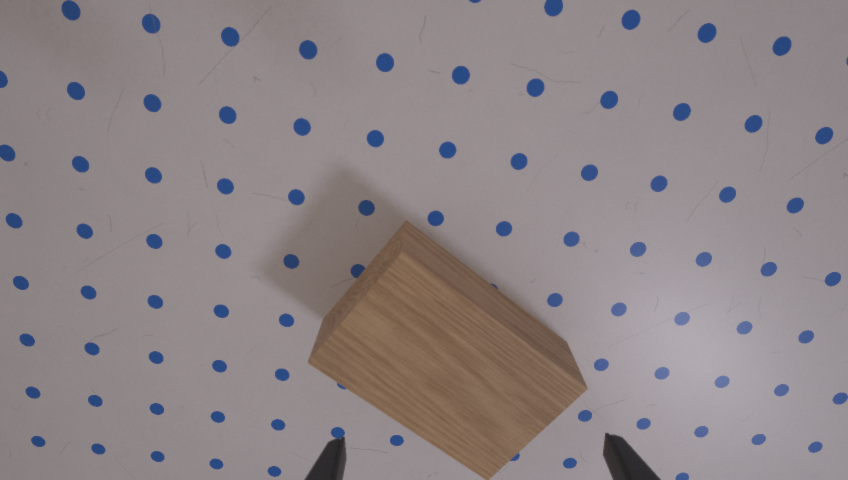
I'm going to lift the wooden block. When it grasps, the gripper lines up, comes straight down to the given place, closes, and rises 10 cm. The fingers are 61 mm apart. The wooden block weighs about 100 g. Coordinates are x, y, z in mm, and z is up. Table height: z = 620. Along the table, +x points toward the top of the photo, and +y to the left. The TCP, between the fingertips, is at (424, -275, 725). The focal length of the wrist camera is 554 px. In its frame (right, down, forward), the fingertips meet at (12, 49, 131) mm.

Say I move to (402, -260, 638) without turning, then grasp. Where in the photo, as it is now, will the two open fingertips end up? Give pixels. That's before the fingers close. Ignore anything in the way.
(340, 338) and (494, 335)

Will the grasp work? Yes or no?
No

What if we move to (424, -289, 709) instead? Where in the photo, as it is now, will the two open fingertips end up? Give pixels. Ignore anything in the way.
(405, 405) and (637, 402)
